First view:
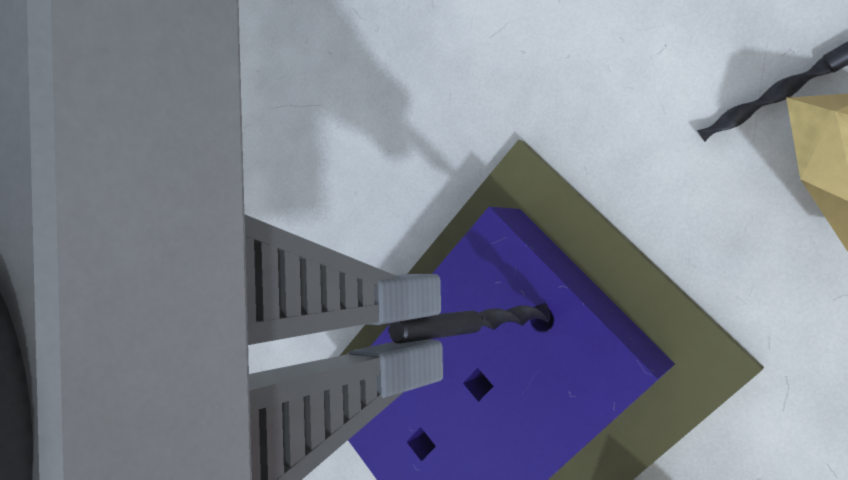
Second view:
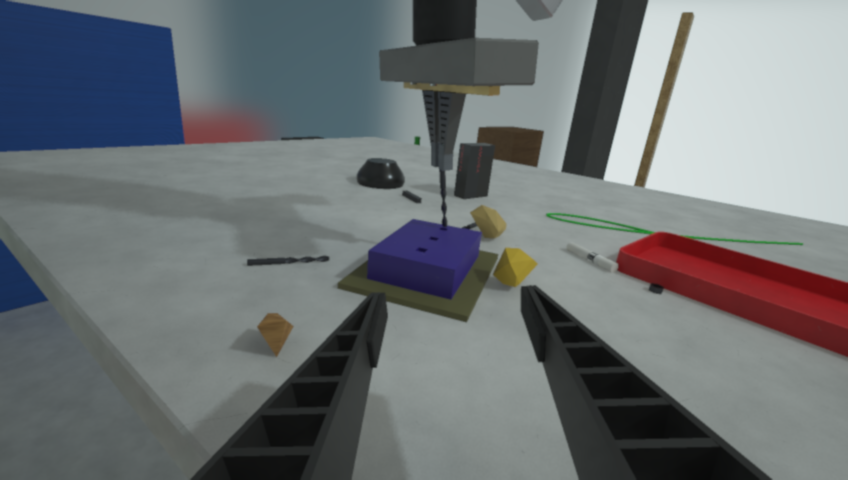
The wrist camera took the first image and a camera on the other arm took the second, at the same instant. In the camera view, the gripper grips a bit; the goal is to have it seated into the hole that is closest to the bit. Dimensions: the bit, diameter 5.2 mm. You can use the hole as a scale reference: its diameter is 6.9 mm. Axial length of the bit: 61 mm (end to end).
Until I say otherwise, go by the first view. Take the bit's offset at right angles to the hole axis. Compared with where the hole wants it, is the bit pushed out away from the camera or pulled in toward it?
Pulled in
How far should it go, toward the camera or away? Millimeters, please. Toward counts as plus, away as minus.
-2.5 mm
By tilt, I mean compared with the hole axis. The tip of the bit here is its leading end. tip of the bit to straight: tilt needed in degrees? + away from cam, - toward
+7.7°
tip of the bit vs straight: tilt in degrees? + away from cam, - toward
-7.7°
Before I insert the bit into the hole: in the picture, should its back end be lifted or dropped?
Dropped
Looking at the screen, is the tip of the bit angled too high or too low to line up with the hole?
Too low
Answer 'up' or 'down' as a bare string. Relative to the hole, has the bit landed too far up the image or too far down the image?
up
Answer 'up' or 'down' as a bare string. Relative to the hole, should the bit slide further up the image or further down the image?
down
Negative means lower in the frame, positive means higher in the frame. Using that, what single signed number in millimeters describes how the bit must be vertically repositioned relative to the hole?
-1.3 mm
